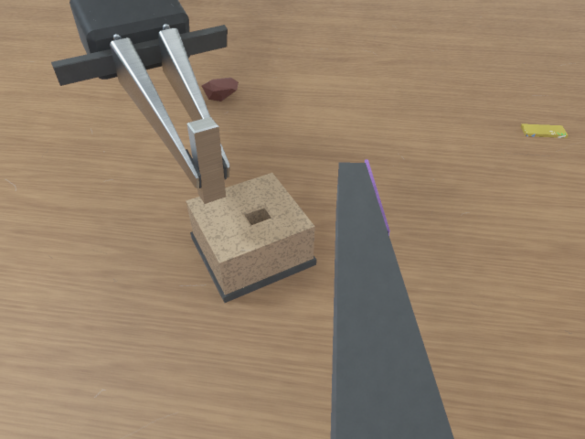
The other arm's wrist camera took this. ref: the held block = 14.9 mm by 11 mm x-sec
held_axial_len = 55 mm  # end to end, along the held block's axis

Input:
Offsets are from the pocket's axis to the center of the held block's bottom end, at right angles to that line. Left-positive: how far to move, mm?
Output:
-29.3 mm
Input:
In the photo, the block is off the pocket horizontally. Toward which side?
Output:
The left side
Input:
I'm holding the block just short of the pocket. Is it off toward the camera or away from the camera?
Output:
It's off toward the camera.
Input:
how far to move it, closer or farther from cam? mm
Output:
farther, 9.5 mm
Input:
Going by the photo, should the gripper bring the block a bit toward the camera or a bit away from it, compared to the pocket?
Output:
A bit away from the camera, 9.5 mm.
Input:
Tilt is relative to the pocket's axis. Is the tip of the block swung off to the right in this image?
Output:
No.
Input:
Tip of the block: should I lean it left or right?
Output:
Right.
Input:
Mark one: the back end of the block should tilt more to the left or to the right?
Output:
left
